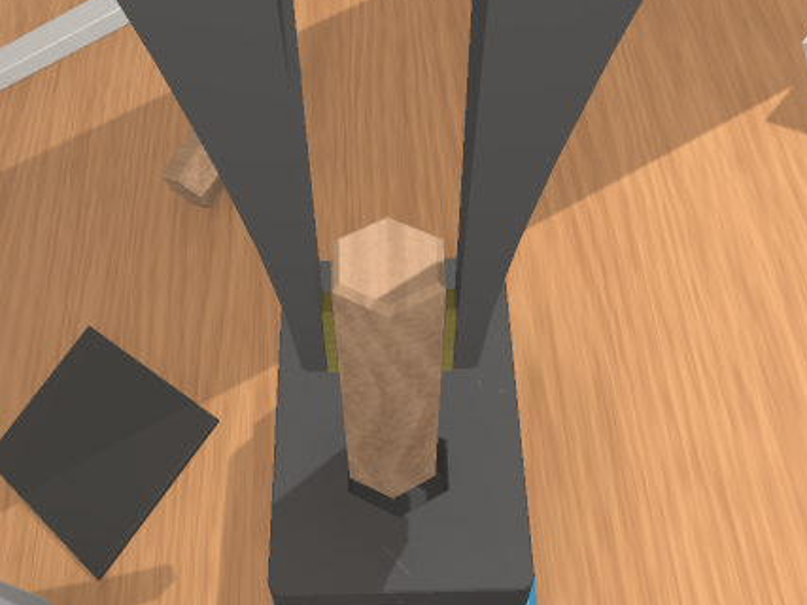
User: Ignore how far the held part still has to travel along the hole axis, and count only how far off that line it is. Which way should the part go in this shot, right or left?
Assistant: It should go right.
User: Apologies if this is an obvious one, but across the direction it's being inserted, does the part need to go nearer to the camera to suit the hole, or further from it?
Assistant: nearer
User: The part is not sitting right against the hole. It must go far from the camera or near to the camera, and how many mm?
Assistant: Near to the camera, by 1 mm.
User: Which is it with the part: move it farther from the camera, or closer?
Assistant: Move it closer to the camera, 1 mm.
